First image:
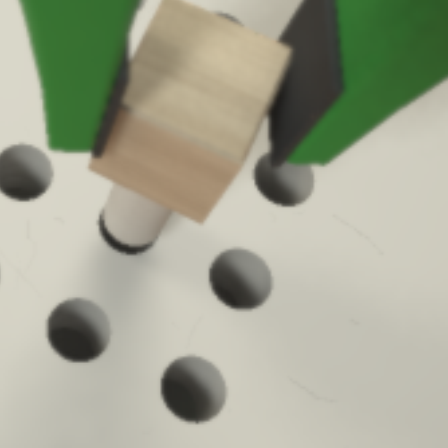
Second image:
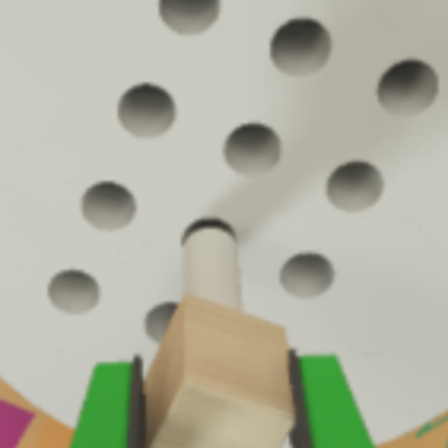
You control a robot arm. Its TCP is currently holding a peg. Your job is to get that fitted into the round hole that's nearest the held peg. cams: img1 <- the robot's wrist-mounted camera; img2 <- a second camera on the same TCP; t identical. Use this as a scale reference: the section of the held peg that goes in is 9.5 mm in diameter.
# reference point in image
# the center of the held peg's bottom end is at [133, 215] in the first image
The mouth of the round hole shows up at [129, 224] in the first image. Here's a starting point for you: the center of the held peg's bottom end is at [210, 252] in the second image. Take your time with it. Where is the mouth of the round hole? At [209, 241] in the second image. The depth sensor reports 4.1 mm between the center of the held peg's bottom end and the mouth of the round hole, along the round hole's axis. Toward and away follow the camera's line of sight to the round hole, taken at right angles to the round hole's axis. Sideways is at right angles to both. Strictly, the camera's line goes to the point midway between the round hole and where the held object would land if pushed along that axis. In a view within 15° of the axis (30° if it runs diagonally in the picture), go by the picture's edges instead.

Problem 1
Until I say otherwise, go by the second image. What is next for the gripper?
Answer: It's lined up and straight, so push it straight in.
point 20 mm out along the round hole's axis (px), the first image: [150, 181]
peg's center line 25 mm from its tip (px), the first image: [162, 157]
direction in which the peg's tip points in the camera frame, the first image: [-0.01, 0.40, 0.92]
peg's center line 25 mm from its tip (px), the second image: [213, 334]
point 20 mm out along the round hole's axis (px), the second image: [211, 302]
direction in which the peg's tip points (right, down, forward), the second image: [0.05, -0.51, 0.86]
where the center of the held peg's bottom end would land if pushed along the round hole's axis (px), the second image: [209, 241]
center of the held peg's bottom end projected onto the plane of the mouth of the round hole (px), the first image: [129, 224]
